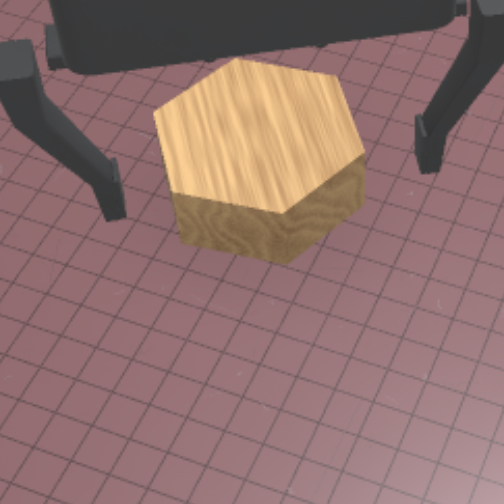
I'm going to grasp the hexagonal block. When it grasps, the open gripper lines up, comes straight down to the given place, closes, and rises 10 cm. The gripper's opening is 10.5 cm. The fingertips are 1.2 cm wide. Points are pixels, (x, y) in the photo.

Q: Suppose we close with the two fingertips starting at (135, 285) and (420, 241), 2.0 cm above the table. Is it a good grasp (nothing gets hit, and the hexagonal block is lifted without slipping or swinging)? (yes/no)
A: no
